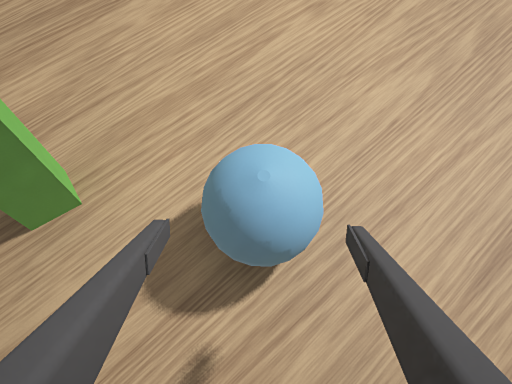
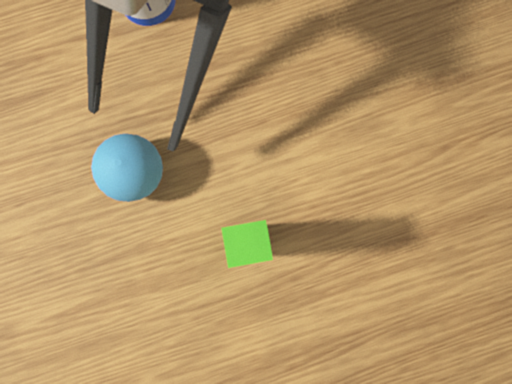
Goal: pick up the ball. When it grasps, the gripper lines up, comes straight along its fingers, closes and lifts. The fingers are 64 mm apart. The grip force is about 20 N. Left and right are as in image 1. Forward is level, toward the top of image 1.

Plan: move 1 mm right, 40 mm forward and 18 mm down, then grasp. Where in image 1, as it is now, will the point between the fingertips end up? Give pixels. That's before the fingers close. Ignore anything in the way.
(260, 160)

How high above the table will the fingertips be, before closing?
50 mm

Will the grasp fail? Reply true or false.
true
